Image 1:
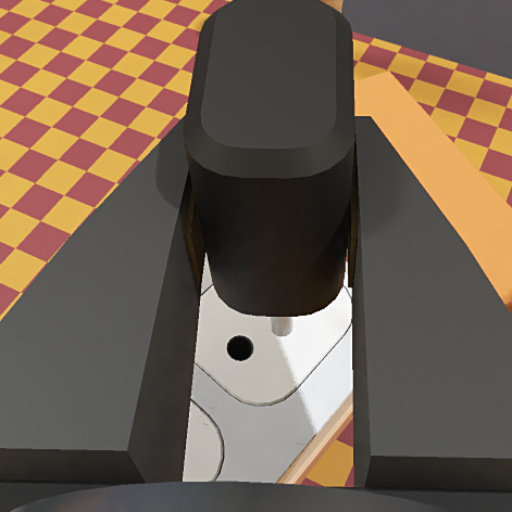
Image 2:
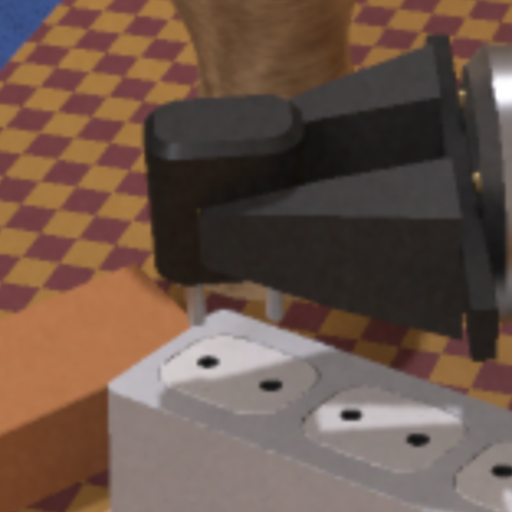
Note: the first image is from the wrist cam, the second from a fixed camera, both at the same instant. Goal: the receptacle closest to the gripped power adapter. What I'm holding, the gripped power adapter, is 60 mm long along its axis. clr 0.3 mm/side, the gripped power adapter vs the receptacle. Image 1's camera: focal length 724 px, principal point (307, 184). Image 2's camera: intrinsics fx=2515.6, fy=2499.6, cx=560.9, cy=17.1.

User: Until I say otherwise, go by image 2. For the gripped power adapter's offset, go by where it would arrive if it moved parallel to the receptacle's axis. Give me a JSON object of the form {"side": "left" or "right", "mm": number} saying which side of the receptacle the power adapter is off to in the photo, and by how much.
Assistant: {"side": "left", "mm": 0.7}

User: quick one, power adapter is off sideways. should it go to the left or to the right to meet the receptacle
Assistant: to the right

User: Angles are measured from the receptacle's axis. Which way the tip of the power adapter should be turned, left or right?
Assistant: It should be turned to the left.

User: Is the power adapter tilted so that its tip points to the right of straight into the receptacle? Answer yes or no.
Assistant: yes

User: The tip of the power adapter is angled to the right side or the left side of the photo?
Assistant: It is angled to the right side.

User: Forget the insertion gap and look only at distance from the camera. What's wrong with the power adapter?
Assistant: Too far from the camera.

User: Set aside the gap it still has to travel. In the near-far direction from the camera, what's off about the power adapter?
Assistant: It's too far from the camera.

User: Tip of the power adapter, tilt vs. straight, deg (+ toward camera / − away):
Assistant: -9°

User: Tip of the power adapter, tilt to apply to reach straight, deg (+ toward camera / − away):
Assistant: 9°

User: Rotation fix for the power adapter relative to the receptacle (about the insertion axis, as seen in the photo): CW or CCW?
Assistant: CW

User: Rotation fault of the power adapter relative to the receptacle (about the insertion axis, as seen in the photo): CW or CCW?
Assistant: CCW
